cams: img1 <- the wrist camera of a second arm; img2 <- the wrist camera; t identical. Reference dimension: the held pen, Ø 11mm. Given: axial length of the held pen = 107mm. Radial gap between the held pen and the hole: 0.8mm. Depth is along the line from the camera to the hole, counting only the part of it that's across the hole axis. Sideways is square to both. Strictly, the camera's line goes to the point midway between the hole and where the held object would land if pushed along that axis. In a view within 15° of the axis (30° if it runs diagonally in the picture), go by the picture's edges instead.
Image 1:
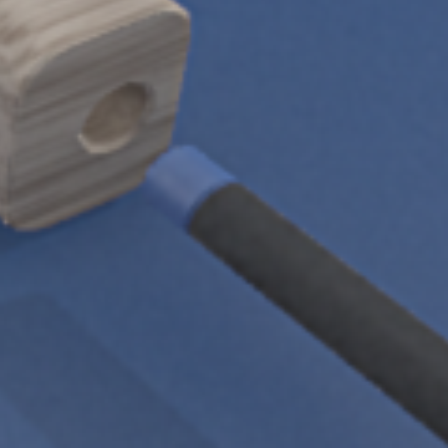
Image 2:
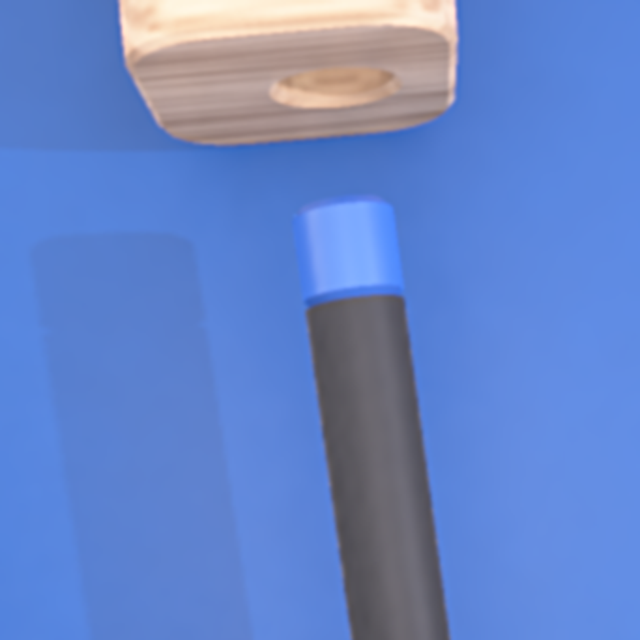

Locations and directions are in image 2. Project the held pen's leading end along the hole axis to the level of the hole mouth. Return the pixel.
(331, 93)

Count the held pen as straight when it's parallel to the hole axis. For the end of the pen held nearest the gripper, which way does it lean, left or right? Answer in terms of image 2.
right

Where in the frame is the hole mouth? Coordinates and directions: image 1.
(118, 117)

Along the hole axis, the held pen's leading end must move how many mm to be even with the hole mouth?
11.9 mm

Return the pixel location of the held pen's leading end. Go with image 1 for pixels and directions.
(165, 170)

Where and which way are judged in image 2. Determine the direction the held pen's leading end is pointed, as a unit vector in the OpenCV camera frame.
[-0.14, -0.99, -0.09]

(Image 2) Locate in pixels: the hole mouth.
(336, 88)

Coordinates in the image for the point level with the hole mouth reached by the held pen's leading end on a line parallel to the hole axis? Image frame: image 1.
(114, 126)

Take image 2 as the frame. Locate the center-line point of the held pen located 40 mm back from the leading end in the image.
(391, 573)

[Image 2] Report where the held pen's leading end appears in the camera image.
(341, 205)

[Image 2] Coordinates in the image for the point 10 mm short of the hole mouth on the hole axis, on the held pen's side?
(344, 183)

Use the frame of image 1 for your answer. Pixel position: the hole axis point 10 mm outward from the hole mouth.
(161, 154)
